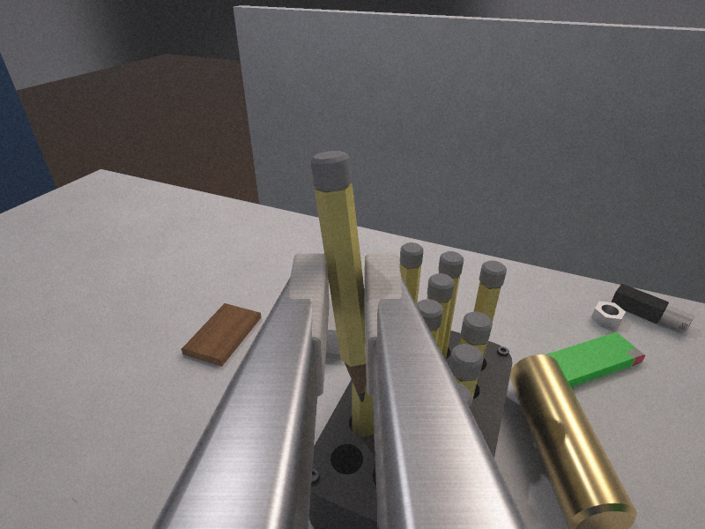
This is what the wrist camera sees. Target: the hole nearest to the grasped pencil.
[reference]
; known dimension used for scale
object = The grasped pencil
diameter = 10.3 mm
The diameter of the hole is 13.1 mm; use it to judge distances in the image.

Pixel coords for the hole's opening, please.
(346, 458)
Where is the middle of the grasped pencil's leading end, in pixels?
(362, 401)
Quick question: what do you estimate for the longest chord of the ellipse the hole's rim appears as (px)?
33 px
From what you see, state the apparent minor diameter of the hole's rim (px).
30 px
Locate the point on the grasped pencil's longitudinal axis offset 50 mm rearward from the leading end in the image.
(345, 274)
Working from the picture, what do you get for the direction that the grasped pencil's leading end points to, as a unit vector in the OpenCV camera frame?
[0.11, 0.89, 0.45]
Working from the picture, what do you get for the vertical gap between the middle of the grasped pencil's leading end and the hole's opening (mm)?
38.8 mm
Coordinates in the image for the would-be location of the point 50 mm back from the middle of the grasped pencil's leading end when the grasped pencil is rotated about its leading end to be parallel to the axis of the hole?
(364, 287)
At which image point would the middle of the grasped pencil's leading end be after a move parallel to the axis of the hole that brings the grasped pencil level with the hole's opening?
(360, 464)
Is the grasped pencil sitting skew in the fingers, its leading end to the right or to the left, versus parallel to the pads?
Right
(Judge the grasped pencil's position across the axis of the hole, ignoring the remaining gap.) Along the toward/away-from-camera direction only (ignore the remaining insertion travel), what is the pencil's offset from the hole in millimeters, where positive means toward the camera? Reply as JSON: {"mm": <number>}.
{"mm": 2.3}
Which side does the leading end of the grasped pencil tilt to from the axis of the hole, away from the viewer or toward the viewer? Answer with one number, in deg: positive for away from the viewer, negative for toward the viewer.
-8.1
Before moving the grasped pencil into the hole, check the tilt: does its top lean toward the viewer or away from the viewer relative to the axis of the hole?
Away
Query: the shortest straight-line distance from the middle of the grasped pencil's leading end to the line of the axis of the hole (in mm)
6.1 mm
